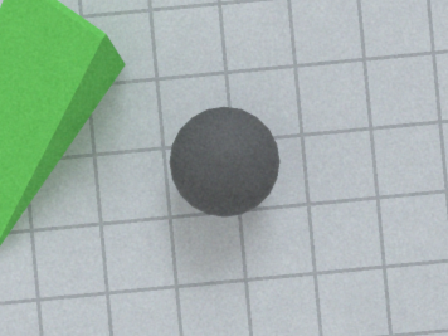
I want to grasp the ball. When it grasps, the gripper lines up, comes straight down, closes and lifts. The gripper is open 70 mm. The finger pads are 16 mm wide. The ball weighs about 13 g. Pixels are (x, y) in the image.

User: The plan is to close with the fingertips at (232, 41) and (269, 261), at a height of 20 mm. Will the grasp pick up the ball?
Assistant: Yes
